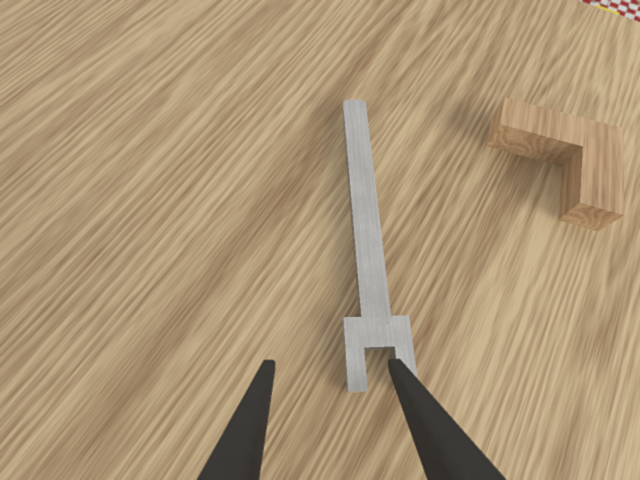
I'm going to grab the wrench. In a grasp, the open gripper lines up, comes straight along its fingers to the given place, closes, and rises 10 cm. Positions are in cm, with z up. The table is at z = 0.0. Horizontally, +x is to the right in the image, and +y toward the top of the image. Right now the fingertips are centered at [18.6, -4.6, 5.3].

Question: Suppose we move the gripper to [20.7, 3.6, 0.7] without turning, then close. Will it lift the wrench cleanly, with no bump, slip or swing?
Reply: Yes.

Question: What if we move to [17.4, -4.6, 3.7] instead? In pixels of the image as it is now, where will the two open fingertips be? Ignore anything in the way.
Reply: [250, 369] and [354, 368]
